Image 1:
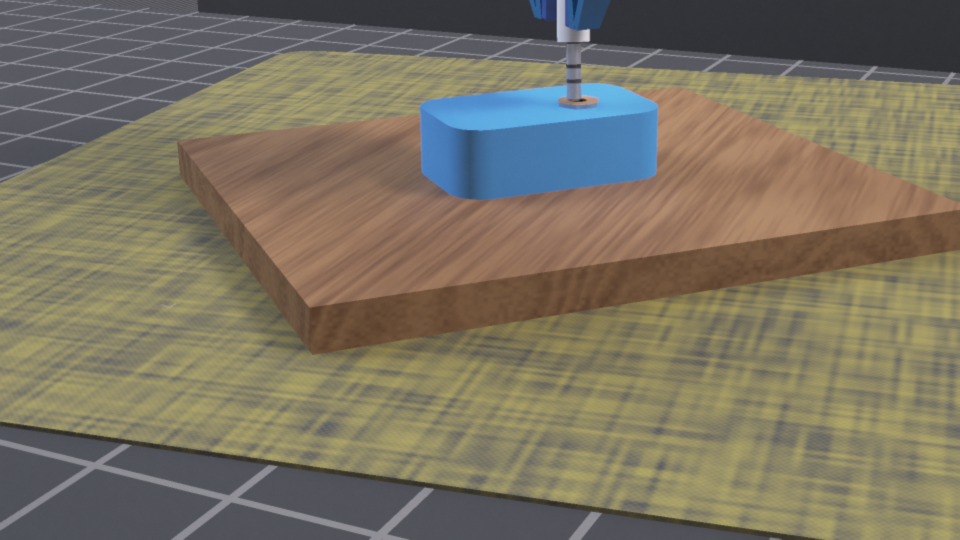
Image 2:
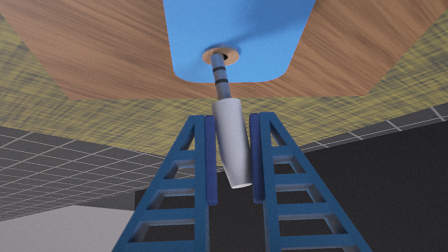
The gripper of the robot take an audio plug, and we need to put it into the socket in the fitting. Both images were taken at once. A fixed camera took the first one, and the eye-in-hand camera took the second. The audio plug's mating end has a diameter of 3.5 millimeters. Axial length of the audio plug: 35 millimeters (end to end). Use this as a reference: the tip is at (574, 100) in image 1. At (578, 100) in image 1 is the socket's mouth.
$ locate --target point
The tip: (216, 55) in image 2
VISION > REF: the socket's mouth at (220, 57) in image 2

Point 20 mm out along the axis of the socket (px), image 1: (579, 16)
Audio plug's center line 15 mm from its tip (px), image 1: (573, 37)
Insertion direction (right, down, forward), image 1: [0.01, 0.94, 0.34]
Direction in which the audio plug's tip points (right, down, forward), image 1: [0.02, 0.98, 0.19]
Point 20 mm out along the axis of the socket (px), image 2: (223, 126)
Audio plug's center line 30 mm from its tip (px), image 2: (237, 164)
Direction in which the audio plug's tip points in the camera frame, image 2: [-0.18, -0.94, 0.28]
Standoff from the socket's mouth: 0.3 mm
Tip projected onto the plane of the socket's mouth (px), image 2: (216, 54)
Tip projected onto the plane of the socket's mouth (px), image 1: (574, 102)

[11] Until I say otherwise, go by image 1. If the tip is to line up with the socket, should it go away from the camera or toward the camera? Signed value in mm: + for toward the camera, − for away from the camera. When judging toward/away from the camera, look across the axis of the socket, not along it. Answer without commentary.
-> -1.9

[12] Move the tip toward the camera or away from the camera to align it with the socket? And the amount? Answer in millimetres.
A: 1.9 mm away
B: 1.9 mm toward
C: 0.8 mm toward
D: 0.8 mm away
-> A

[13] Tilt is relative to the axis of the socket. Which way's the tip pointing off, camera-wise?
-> Toward the camera.

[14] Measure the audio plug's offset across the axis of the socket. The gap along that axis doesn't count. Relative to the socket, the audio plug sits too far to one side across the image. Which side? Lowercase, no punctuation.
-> left

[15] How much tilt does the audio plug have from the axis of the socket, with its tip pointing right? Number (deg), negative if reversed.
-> 1

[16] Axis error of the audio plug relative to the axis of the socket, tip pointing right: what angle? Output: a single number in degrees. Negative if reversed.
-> 1
